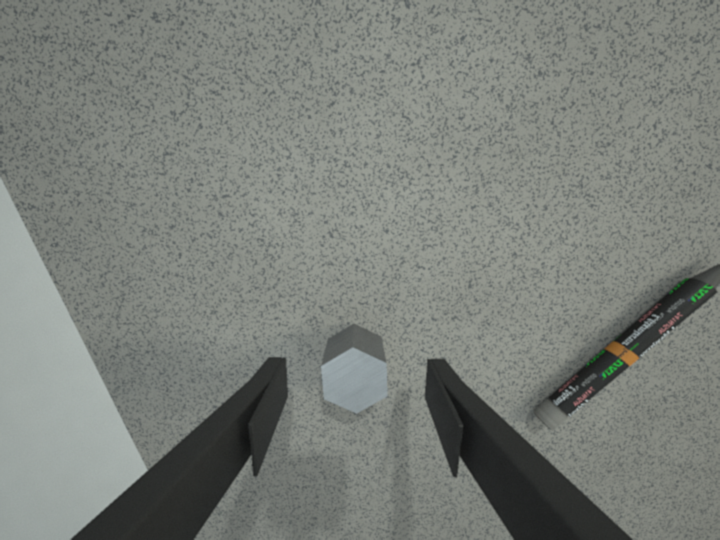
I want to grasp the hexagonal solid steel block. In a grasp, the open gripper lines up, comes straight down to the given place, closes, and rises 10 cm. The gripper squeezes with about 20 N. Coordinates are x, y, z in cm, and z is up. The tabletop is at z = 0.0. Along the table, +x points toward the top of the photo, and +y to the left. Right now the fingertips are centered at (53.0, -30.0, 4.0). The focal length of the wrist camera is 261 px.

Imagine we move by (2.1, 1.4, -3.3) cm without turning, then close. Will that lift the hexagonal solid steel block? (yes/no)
no

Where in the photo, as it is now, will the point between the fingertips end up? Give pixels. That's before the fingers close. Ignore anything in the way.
(333, 310)

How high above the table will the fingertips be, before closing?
0.7 cm
